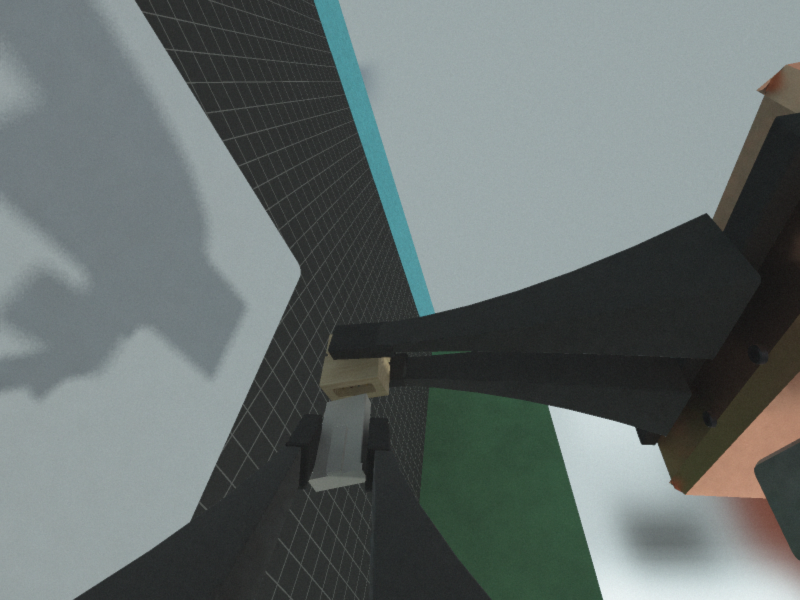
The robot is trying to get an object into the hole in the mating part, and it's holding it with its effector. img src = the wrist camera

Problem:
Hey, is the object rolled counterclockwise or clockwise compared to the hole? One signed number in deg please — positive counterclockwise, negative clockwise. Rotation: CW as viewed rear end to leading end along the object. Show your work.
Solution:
Across its leading end, its midline runs from [329, 406] to [368, 397]
Matched to the hole, that would run from [329, 406] to [368, 397]
So it's rolled about 0°
=> 0

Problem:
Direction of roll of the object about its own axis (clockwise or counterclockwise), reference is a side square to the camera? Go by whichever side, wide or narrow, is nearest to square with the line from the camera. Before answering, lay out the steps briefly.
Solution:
Across its leading end, its midline runs from [329, 406] to [368, 397]
Square to the camera, that would run from [327, 400] to [369, 404]
So it's rolled about 26° counterclockwise
=> counterclockwise

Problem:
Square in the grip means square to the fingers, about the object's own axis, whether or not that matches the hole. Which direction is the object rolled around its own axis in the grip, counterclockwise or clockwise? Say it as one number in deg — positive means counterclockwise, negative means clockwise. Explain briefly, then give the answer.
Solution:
Across its leading end, its midline runs from [329, 406] to [368, 397]
Square in the fingers, that would run from [327, 401] to [370, 403]
So it's rolled about 22° counterclockwise
=> 22

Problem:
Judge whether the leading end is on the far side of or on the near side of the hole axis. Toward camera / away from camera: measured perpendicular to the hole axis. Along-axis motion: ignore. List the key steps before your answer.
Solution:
Leading end at [349, 402], hole at [354, 390]
Gap along the axis ≈ 3.6 mm
Pushed straight in, it lands at [350, 393]
Its miss has a component of 3.5 px to the far side
Scale that way ≈ 1.47 px/mm
Offset = 3.5 / 1.47 = 2.4 mm
=> far side

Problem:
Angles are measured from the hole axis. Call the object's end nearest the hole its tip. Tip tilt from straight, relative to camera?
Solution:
13° away from the camera.

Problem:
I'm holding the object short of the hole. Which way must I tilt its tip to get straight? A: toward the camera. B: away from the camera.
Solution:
A

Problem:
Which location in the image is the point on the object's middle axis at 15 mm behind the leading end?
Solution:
[344, 438]

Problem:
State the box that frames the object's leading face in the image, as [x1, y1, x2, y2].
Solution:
[326, 392, 371, 411]

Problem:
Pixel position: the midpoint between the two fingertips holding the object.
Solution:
[345, 434]

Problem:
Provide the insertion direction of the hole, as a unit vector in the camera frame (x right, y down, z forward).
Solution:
[0.02, -0.70, 0.72]

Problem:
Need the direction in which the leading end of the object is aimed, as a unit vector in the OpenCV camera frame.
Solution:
[-0.02, -0.52, 0.85]

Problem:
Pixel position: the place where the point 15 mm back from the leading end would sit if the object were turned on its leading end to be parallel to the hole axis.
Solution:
[343, 443]
